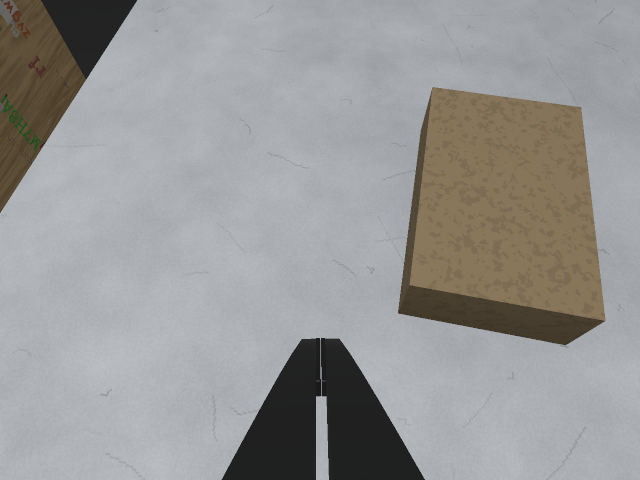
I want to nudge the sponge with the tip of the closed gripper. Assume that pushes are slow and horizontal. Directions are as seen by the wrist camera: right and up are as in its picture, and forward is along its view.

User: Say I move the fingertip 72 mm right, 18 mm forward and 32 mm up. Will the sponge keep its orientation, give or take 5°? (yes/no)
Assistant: no

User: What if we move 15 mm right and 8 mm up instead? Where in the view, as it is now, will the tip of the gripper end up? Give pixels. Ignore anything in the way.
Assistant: (367, 319)
